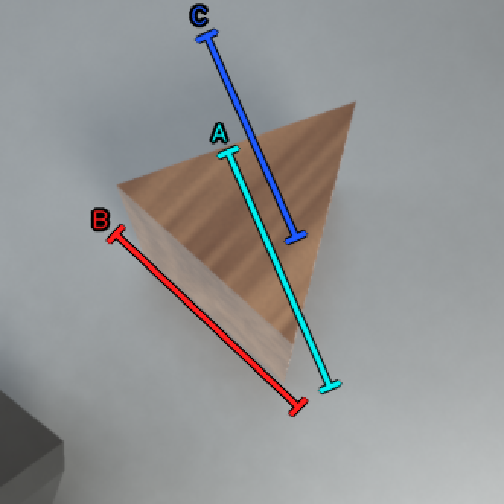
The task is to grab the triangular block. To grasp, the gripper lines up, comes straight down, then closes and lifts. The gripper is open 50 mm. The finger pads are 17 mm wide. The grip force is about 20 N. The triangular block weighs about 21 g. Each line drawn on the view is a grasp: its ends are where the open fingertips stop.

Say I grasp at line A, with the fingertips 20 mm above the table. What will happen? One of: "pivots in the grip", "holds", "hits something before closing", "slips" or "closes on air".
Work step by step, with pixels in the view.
Open fingertips: (228, 152) and (329, 386)
Way in: clear.
The fingers overlap it by 24 mm from their tips.
Width at the pads: 35 mm
Once gripped, the pads press on it head-on.
Weight: about 21 g
Center of mass: (254, 242), 5 mm horizontally from the middle of where it's gripped
The pads can hold that.
Answer: holds
